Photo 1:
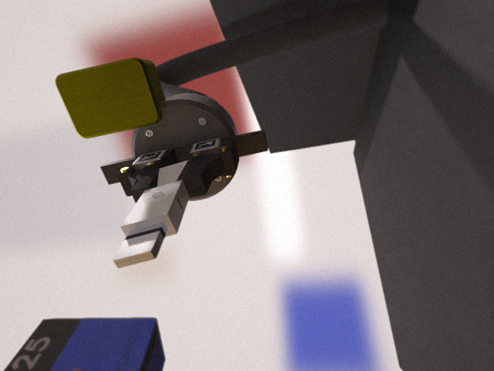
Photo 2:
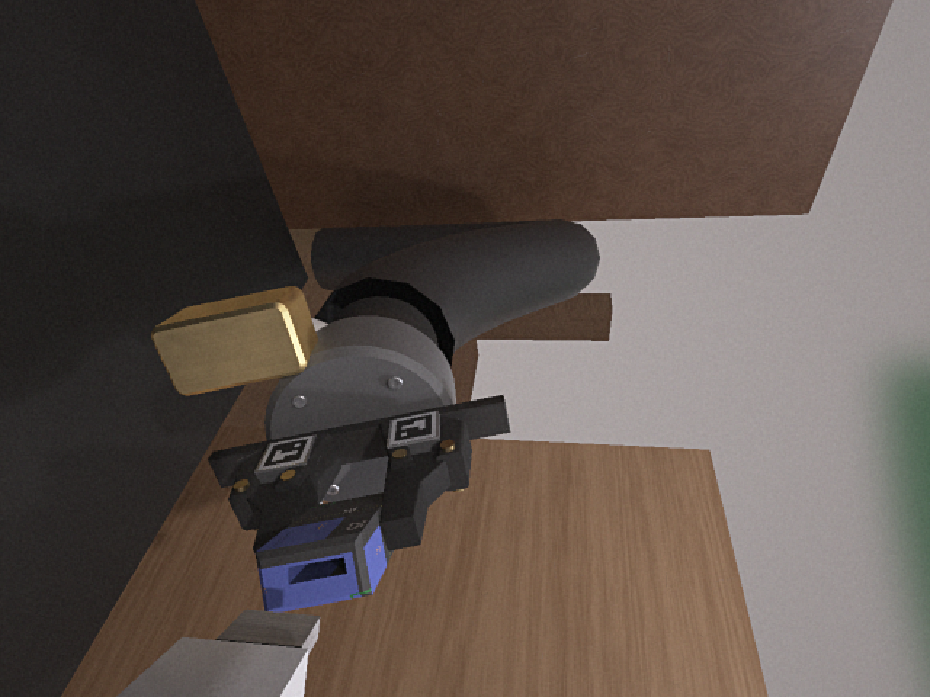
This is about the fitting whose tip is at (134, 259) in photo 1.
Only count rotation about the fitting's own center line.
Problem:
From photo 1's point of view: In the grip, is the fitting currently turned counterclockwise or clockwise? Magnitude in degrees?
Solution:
counterclockwise, 5°

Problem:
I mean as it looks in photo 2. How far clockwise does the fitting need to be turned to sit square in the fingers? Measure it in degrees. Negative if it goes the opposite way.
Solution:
-5

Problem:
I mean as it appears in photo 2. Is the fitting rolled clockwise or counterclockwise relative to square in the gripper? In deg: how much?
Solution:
clockwise, 5°

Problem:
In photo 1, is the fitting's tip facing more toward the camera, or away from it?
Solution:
toward
